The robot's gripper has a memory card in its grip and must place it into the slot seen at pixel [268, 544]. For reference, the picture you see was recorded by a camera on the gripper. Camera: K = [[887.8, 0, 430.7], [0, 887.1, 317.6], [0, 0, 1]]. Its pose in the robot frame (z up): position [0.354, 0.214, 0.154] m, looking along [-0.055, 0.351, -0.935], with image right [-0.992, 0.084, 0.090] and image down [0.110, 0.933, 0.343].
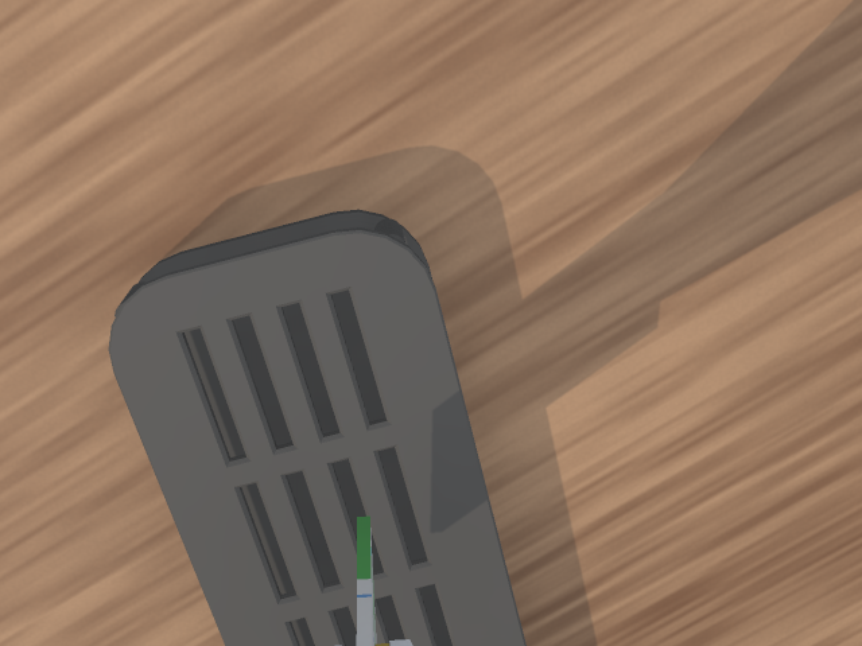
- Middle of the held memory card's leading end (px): [366, 576]
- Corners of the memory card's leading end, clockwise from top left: [357, 516], [370, 515], [376, 632], [363, 633]
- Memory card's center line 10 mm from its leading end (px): [367, 617]
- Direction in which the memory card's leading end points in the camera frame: [-0.07, -0.38, 0.92]
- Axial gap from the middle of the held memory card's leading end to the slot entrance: 14.4 mm
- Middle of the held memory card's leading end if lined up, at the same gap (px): [261, 595]

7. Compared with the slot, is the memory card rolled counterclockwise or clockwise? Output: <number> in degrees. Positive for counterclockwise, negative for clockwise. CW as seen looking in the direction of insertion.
-12

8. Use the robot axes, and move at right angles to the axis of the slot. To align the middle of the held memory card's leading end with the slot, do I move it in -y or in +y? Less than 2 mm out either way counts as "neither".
neither

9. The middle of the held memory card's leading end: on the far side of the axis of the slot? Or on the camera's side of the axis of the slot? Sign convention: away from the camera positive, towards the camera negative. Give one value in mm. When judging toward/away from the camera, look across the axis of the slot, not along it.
-4.2

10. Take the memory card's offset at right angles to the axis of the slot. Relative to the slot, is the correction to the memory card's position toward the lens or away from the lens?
Away from the lens

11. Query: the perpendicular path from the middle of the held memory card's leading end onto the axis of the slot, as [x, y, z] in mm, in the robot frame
[17.7, 1.1, 0.0]

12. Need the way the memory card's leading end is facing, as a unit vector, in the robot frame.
[-0.02, -0.04, -1.00]

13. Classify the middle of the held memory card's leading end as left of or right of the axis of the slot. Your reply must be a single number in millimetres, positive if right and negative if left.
17.2

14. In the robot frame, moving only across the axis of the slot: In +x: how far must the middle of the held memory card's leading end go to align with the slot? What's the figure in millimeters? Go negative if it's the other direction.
17.7

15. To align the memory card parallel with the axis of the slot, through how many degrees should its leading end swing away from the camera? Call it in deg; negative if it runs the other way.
2

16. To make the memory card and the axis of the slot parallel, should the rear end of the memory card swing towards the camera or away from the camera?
Towards
